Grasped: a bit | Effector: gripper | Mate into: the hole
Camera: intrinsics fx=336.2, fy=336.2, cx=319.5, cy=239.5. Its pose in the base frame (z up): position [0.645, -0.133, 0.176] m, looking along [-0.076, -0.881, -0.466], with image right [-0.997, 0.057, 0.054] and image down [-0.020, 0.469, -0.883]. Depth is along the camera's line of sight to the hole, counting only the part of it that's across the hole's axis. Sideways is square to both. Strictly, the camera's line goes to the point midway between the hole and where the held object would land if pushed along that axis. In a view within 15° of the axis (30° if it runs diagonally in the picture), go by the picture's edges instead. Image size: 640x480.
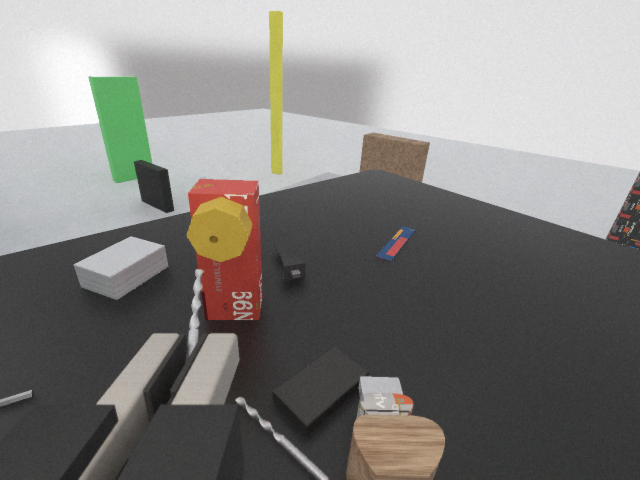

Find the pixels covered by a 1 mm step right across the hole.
1.7
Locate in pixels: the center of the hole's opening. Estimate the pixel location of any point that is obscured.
(213, 239)
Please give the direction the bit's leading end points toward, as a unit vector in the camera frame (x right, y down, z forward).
[-0.19, -0.67, 0.72]
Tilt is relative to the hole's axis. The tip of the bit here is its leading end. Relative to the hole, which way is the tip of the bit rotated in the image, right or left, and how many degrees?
Left, 14 degrees
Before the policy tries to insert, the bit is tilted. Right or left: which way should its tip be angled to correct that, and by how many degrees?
Right, 14 degrees
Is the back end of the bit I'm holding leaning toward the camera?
No.
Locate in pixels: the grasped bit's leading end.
(199, 270)
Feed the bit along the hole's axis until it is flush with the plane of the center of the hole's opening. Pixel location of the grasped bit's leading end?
(212, 243)
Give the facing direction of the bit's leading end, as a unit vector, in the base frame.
[0.15, -0.96, 0.24]
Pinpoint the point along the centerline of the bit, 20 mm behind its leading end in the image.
(196, 301)
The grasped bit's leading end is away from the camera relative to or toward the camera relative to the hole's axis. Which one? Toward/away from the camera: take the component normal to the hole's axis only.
Away
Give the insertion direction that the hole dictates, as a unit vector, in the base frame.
[0.00, -1.00, 0.00]
